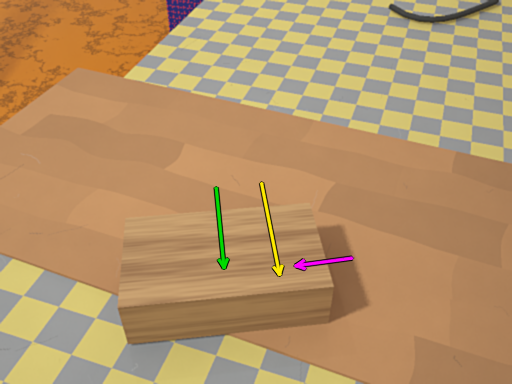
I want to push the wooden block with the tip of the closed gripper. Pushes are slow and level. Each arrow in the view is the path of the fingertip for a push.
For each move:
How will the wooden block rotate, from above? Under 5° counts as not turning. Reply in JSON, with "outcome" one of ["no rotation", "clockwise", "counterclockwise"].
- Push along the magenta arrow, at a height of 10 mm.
{"outcome": "no rotation"}
